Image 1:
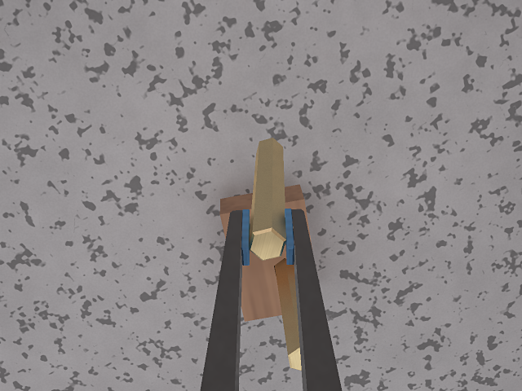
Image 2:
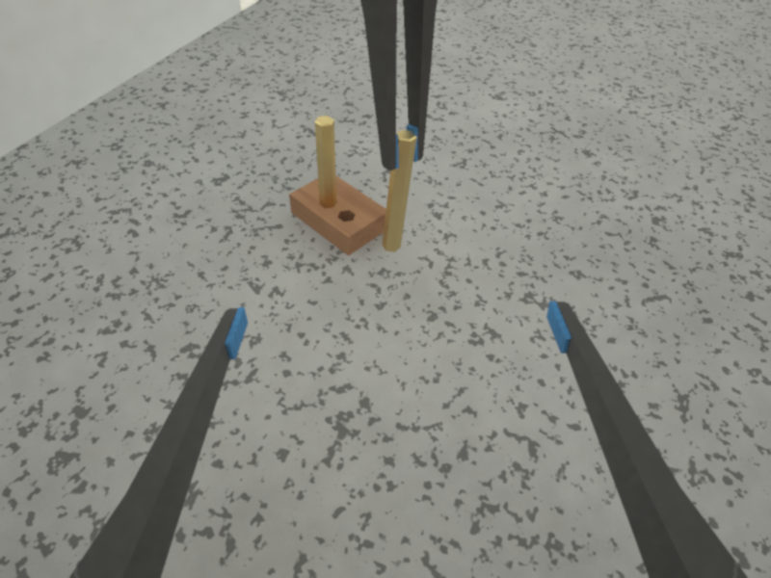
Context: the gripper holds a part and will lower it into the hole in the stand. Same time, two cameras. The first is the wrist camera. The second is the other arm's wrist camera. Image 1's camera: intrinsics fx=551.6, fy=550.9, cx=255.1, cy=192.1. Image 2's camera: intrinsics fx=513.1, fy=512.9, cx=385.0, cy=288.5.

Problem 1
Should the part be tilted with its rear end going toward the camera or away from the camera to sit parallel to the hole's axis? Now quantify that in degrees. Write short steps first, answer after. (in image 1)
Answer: If it were straight, the part would be seen about 20° from end-on
It's seen about 22° from end-on
Its rear end leans 22 - 20 = 2° away from the camera, so its tip points toward the camera
Answer: toward, 2 deg

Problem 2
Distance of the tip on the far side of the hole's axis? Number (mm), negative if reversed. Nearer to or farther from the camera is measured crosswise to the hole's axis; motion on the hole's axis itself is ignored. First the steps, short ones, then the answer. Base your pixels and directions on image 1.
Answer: Image 1: tip at (269, 149), hole at (280, 235)
Image 2: tip at (391, 247), hole at (346, 215)
Let g be the gap along the axis, d the offset away from image 1's camera, and s the offset to the right in image 1
s ≈ 2.1 mm
In image 1 it looks -29.3 mm out along the axis: 0.48 g + 0.88 d - 0.01 s = -29.3
In image 2 it looks -15.7 mm out along the axis: 0.75 g + 0.48 d - 0.45 s = -15.7
Solving: g = 2.5 mm, d = -34.6 mm
Answer: -34.6

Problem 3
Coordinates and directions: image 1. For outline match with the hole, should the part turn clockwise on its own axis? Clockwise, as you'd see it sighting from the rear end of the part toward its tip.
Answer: no
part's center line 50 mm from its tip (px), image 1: (267, 221)
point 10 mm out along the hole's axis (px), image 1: (282, 249)
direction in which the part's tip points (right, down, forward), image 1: [0.03, -0.44, 0.90]
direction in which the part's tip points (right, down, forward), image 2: [-0.09, 0.71, 0.70]
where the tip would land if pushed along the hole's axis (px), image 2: (390, 250)
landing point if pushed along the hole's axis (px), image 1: (269, 147)

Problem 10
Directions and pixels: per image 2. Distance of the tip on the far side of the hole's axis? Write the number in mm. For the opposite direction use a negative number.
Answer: -25.2

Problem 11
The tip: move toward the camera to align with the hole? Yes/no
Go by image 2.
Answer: no

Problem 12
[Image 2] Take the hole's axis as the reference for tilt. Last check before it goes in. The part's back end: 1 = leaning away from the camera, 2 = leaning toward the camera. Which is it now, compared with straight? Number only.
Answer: 1

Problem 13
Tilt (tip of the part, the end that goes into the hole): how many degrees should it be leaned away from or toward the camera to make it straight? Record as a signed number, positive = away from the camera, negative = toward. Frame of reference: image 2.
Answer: 4°
